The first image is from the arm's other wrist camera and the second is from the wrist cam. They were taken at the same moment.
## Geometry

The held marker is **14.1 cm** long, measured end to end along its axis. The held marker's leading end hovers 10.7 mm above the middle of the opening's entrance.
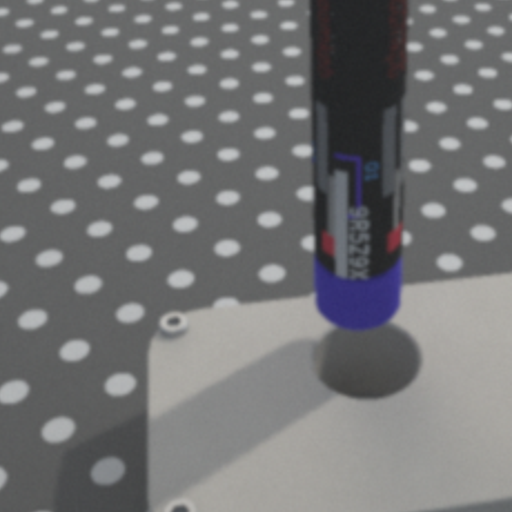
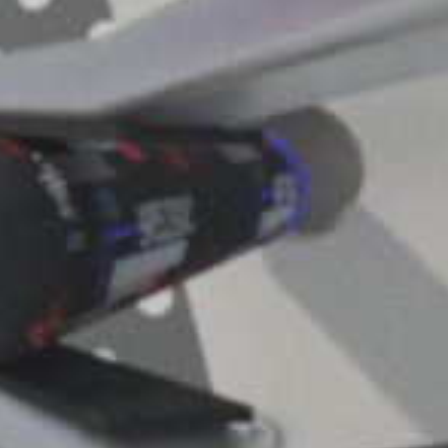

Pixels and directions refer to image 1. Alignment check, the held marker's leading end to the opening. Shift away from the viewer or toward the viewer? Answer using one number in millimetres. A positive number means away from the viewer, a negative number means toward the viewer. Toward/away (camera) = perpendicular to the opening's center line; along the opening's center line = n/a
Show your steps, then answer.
Image 1: leading end at [357, 301], opening at [366, 356]
Image 2: leading end at [247, 186], opening at [288, 171]
Let g be the gap along the axis, d the offset away from image 1's camera, and s the offset to the right in image 1
s ≈ -1.9 mm
In image 1 it looks 10.5 mm out along the axis: 0.74 g + 0.67 d = 10.5
In image 2 it looks 6.2 mm out along the axis: 0.21 g + 0.97 d - 0.07 s = 6.2
Solving: g = 10.6 mm, d = 4.0 mm
Final answer: -4.0
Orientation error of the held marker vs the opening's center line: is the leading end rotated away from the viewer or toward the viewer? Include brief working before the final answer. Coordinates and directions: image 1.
Leading end at [357, 301]
50 mm back along its center line: [358, 96]
If it were straight, that would be at [360, 87]
The difference has a component of 8.4 px toward the viewer
At about 2.54 px/mm, that's 8.4 / 2.54 = 3.3 mm
Its back end leans asin(3.3 / 50) = 4° that way, so its leading end points away from the viewer
Final answer: Away
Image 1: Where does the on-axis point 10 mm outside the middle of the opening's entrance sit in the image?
[366, 317]
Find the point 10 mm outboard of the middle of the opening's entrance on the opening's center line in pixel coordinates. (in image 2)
[273, 172]
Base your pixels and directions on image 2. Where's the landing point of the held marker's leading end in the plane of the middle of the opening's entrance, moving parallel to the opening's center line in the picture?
[264, 184]
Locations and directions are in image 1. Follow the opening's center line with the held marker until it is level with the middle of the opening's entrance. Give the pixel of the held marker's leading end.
[357, 343]
